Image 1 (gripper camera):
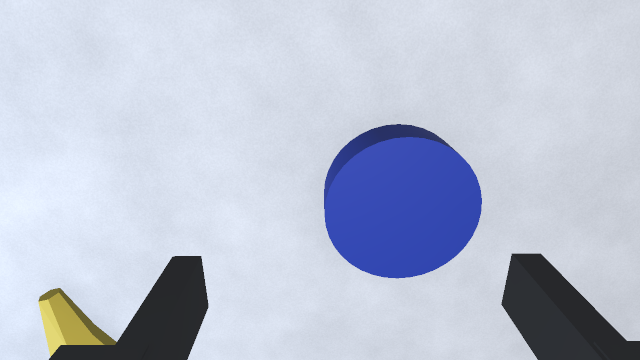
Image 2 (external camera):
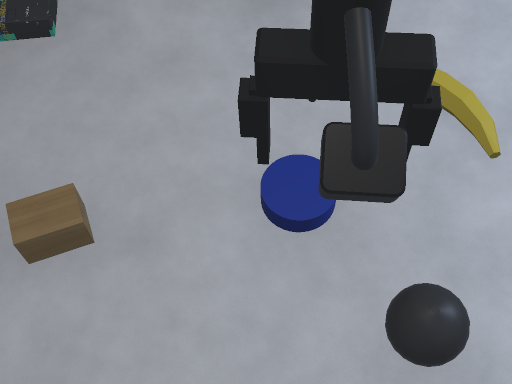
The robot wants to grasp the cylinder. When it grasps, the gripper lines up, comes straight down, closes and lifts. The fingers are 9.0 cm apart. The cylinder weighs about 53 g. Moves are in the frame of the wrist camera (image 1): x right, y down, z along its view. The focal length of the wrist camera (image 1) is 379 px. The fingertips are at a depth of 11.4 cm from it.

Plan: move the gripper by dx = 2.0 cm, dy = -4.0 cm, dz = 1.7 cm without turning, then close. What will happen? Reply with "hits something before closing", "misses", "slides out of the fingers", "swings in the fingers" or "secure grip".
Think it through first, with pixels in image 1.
Open fingertips: (277, 153) and (538, 150)
Their height above the table: 2.8 cm
Way in: clear.
Between the pads: nothing. They close 0.8 cm short of it.
Answer: misses

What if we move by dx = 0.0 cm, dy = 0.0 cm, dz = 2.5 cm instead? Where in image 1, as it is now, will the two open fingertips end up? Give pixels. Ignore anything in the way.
(226, 262) and (471, 260)

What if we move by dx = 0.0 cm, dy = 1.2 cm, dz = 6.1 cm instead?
(245, 270) and (440, 268)

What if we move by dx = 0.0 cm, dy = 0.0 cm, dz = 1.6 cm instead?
(219, 268) and (482, 266)

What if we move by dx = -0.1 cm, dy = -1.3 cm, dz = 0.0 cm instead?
(203, 237) and (503, 234)

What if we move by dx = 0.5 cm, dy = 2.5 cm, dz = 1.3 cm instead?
(233, 343) and (502, 341)

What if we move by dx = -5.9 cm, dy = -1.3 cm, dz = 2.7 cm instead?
(69, 225) and (310, 223)

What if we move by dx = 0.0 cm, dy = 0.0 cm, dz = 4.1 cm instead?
(236, 253) and (456, 252)

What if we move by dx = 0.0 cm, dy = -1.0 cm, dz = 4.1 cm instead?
(236, 228) and (456, 226)
